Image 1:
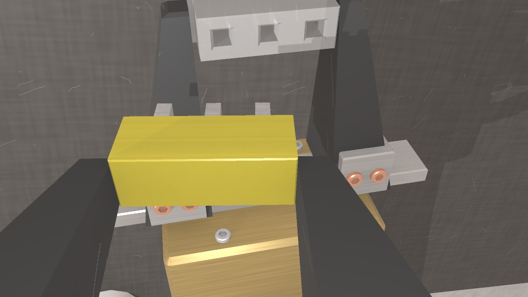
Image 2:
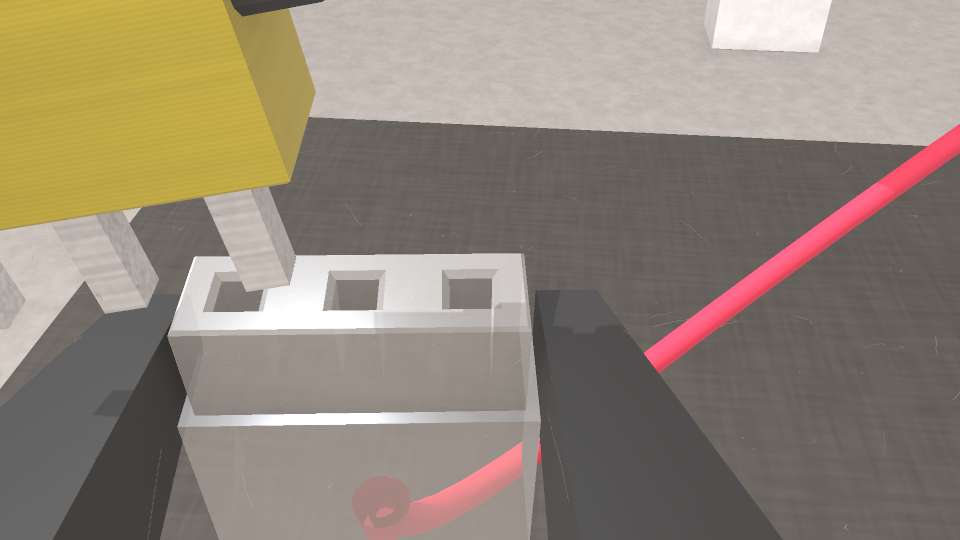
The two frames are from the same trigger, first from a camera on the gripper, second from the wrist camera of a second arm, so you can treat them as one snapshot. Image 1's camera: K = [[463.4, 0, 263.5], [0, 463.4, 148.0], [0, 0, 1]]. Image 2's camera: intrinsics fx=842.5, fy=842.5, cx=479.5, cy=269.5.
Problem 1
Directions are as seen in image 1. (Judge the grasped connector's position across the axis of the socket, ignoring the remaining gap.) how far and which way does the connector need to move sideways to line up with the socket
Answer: 19 mm right

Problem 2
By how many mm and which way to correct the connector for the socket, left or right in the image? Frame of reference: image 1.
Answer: 19 mm right

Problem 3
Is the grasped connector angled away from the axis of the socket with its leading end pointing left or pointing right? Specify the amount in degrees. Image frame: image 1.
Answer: Right, 9°

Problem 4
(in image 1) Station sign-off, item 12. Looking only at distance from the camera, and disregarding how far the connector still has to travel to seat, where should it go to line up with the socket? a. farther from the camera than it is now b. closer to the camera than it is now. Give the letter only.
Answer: b

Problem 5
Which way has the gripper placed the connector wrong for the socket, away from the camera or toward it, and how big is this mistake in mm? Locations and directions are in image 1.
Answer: Away from the camera, 9 mm.

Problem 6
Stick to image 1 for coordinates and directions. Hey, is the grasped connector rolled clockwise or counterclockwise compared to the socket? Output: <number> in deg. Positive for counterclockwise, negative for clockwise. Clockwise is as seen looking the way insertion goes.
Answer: 0

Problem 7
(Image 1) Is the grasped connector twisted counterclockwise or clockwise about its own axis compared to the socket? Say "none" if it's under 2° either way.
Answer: none

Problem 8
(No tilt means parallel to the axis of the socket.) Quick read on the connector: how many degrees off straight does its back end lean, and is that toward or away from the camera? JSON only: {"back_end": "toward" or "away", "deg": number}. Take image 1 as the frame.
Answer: {"back_end": "toward", "deg": 6}

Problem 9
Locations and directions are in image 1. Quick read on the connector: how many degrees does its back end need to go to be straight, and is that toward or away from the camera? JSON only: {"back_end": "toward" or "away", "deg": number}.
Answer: {"back_end": "away", "deg": 6}

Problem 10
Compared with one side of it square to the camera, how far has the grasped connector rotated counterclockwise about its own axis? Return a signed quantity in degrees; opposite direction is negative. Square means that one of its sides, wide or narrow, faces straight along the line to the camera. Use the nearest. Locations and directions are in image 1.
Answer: +9
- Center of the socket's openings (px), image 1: (270, 34)
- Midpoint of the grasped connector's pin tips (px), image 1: (214, 109)
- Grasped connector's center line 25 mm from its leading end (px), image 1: (206, 177)
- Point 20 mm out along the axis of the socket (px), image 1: (288, 79)
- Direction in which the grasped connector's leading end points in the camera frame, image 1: [-0.02, -0.63, 0.77]
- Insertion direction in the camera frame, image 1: [-0.20, -0.67, 0.72]
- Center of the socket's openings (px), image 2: (355, 289)
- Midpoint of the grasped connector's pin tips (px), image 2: (132, 296)
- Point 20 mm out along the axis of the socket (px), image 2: (335, 123)
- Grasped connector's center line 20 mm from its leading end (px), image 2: (7, 76)
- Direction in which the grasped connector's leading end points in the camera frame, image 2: [0.17, 0.77, 0.61]
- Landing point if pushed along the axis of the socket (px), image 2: (165, 385)
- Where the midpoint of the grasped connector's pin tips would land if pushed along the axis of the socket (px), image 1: (208, 83)
